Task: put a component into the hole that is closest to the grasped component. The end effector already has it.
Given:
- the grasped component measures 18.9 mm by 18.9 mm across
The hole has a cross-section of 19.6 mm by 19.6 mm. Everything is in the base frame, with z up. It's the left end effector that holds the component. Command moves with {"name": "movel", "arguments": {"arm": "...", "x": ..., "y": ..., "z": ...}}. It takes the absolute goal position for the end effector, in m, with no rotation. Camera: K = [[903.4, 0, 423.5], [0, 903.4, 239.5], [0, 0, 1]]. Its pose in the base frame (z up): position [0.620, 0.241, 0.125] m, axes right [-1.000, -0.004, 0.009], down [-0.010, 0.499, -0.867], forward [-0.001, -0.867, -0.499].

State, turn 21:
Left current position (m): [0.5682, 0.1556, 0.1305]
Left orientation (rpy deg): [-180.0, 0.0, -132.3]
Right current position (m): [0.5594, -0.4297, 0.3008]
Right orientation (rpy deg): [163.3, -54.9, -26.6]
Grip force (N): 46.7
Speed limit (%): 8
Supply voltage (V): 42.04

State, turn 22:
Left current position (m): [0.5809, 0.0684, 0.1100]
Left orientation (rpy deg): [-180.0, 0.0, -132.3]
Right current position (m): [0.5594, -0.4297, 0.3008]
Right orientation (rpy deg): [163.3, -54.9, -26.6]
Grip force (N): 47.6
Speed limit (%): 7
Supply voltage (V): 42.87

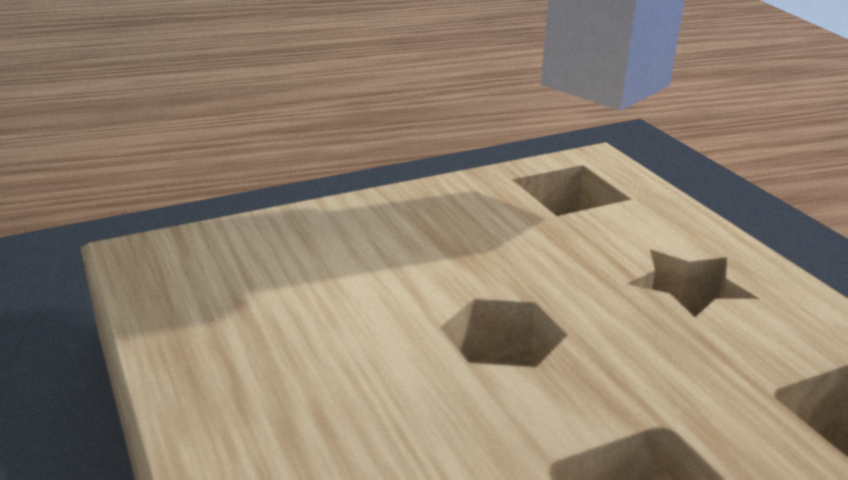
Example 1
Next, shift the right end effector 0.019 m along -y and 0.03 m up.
{"name": "movel", "arguments": {"arm": "right", "x": 0.5594, "y": -0.4487, "z": 0.3308}}
